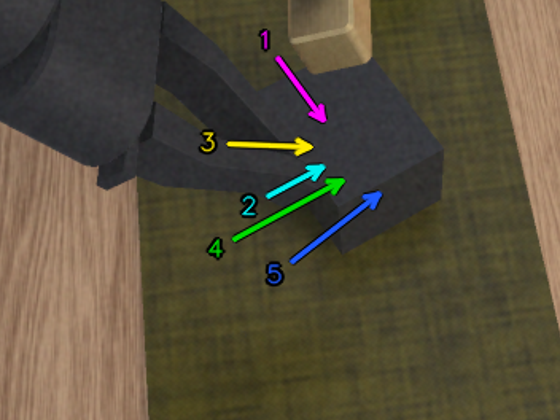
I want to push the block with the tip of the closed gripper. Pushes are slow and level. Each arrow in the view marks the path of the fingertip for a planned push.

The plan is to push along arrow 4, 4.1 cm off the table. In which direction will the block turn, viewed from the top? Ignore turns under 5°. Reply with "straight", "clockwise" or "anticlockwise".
anticlockwise
